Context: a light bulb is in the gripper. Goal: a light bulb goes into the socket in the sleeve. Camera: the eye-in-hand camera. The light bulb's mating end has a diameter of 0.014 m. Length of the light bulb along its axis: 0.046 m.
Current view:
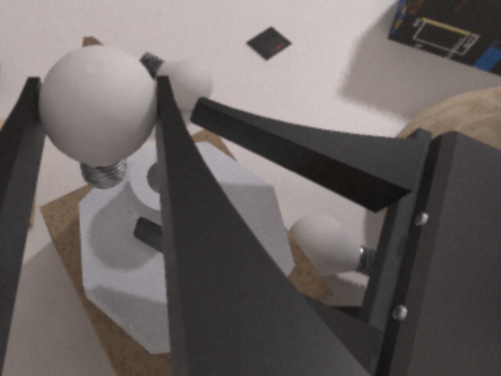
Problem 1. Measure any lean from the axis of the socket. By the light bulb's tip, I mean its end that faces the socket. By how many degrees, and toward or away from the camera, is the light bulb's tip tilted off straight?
3 degrees, toward the camera.

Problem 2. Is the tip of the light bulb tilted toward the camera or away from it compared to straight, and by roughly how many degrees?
Toward the camera, 3°

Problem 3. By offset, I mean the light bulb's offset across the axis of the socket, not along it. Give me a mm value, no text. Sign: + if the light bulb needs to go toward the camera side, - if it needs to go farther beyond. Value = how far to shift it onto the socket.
-18.8

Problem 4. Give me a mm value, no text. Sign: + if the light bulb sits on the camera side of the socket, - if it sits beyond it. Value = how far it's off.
18.8

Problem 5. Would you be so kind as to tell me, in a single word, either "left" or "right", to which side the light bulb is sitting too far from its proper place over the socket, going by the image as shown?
left
